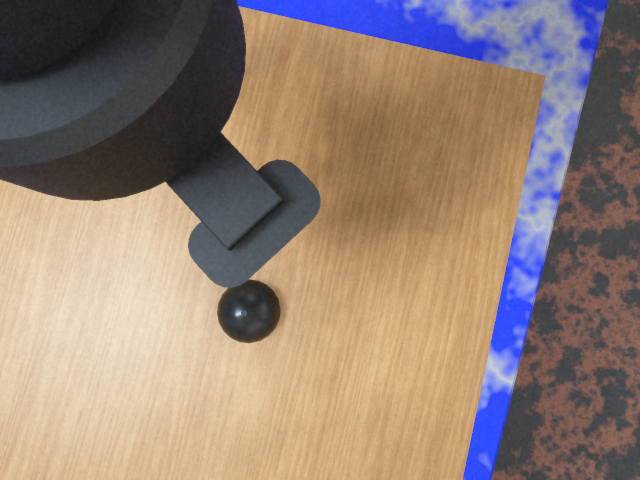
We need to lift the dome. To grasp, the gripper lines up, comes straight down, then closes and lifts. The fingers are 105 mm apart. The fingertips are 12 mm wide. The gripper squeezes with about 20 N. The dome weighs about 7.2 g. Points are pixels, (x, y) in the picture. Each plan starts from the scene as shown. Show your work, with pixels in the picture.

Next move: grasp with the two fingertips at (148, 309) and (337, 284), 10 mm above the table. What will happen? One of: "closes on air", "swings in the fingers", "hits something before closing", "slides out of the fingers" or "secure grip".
Way in: clear.
The fingers overlap it by 8 mm from their tips.
They meet a corner or a slope.
That's too steep for friction to hold.
Answer: slides out of the fingers

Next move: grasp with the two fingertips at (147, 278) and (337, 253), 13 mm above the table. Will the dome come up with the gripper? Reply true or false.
Way in: clear.
Between the pads: nothing. They close 7 mm to the side of it.
Answer: false
